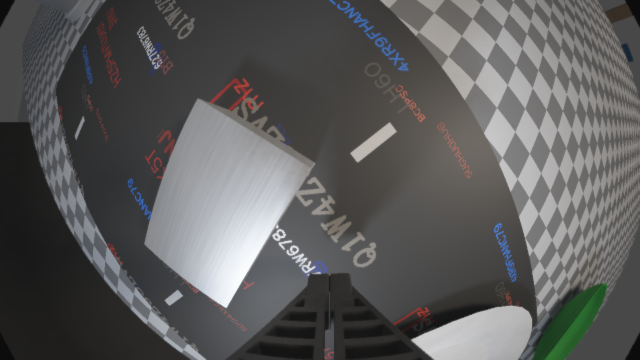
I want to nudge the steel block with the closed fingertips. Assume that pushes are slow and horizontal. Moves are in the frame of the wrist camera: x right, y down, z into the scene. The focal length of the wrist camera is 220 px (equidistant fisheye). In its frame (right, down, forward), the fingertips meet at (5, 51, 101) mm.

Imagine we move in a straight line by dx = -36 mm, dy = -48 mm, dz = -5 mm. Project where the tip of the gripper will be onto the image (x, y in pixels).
(251, 186)

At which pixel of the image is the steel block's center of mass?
(221, 206)

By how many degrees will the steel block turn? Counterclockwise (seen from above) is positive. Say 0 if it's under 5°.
31
